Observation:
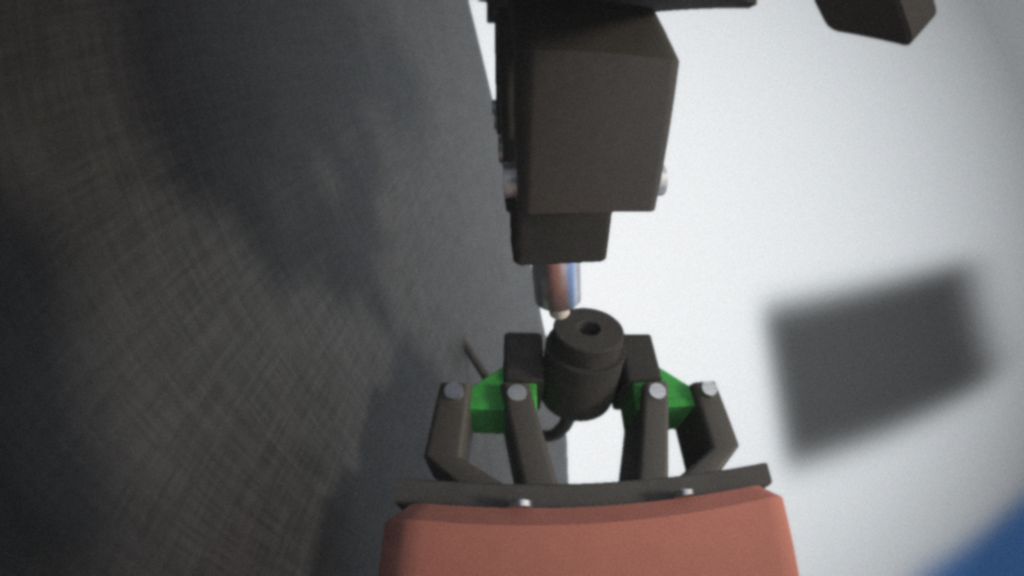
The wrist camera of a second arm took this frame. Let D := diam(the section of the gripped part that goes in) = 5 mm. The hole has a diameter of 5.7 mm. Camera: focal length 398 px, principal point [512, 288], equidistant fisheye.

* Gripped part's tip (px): [559, 313]
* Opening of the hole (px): [589, 327]
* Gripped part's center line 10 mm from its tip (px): [557, 278]
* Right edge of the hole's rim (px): [600, 329]
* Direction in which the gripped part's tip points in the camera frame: [0.12, 0.83, 0.55]
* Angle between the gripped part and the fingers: 6°
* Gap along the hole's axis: 3.2 mm
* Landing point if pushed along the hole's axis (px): [558, 324]
